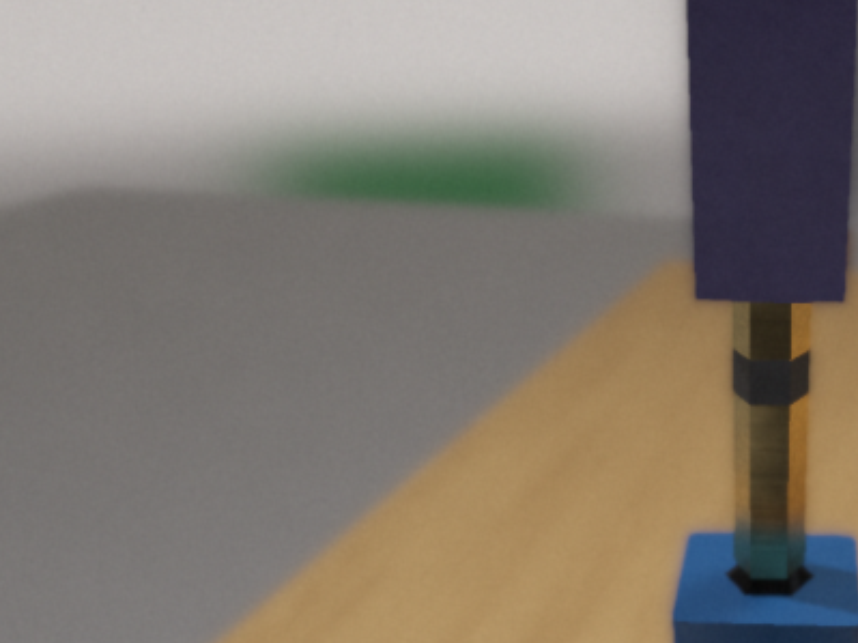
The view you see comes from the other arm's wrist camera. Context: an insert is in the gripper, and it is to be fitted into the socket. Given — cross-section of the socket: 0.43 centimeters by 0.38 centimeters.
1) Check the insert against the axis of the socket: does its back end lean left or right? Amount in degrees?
0°
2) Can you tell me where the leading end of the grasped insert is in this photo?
(769, 562)
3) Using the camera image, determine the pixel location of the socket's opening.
(769, 574)
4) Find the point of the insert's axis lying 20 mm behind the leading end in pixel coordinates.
(772, 162)
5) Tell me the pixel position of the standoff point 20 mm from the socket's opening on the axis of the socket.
(772, 181)
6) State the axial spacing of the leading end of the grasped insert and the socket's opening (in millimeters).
0.8 mm
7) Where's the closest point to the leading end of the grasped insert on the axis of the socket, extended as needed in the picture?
(769, 562)
